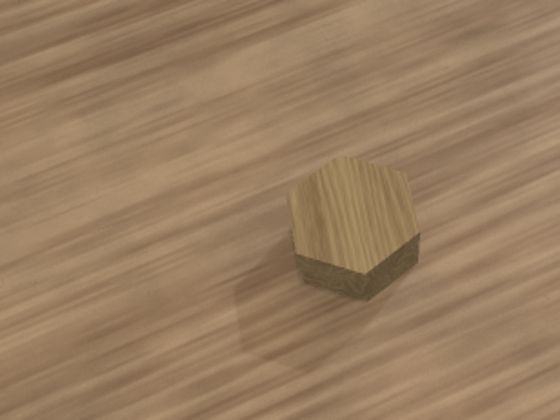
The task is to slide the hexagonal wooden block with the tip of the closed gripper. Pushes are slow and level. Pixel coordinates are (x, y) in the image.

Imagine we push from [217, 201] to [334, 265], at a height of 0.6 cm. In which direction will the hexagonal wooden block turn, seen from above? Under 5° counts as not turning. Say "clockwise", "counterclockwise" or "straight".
counterclockwise
